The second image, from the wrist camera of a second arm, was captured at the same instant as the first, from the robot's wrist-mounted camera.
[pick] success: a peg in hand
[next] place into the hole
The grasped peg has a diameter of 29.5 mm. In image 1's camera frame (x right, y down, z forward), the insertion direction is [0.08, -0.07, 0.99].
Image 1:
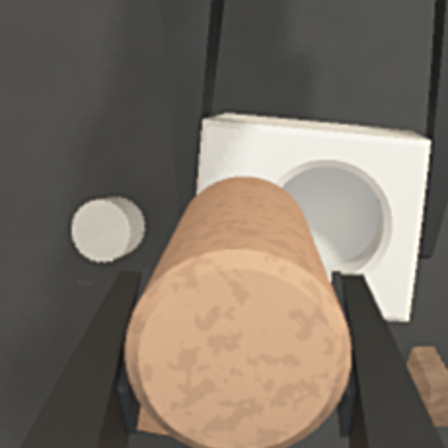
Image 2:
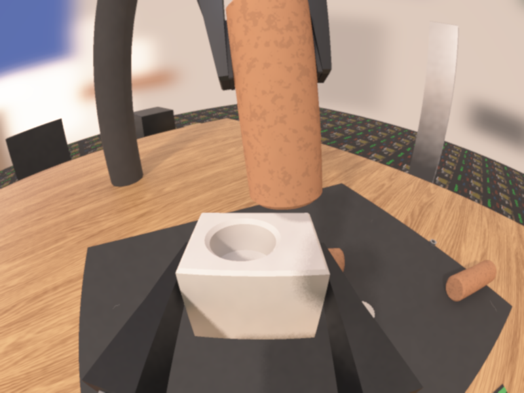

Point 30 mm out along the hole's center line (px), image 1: (324, 251)
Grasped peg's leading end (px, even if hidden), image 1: (244, 238)
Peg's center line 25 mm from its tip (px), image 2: (281, 134)
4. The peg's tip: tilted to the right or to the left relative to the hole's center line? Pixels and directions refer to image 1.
Left
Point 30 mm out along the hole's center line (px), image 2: (239, 172)
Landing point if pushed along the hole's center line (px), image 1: (253, 222)
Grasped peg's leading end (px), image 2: (286, 194)
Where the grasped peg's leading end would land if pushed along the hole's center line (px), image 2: (284, 235)
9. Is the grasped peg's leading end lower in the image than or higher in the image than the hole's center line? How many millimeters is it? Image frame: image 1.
Higher, 0.4 mm
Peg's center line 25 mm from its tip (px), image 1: (242, 265)
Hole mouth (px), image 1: (326, 225)
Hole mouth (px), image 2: (242, 237)
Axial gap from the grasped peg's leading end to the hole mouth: 19.8 mm
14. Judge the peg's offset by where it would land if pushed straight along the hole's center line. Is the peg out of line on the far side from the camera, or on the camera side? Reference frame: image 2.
On the far side from the camera, 1.4 mm.
